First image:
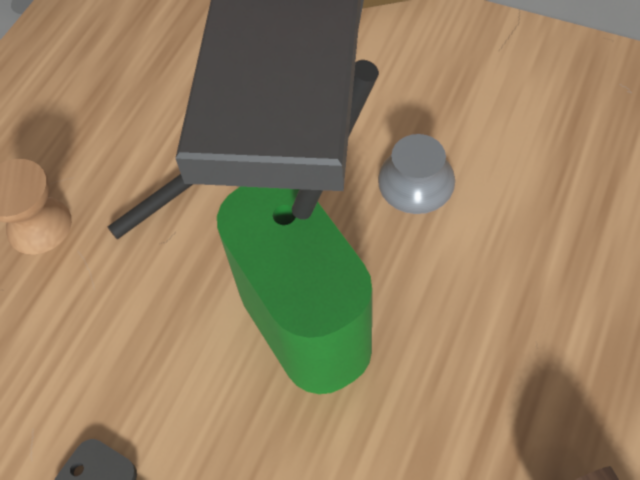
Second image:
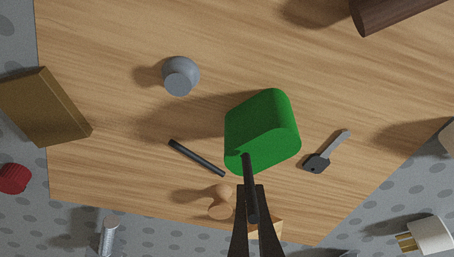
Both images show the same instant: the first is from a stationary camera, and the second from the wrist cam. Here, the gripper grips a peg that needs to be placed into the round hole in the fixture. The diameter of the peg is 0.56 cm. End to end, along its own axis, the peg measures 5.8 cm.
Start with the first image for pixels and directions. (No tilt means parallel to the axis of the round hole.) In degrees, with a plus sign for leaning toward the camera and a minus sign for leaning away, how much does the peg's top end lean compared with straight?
+4°
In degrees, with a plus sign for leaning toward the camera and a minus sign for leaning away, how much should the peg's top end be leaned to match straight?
-4°
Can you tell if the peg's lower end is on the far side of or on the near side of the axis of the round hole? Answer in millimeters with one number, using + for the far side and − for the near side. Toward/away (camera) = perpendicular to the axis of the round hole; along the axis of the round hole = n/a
-2
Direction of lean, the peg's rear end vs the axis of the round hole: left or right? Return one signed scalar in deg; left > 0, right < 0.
-17
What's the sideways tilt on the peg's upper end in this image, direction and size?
Right, 17°
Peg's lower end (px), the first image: (301, 210)
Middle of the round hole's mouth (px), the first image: (284, 215)
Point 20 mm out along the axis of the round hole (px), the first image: (276, 173)
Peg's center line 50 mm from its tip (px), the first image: (354, 95)
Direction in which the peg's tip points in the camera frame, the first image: [-0.24, 0.46, 0.86]
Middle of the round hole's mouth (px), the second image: (244, 157)
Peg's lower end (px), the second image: (245, 156)
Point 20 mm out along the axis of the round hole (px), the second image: (245, 182)
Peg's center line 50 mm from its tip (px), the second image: (252, 207)
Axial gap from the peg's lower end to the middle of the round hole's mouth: 4 mm
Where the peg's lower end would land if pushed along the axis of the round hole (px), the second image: (245, 151)
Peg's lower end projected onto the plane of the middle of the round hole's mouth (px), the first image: (302, 217)
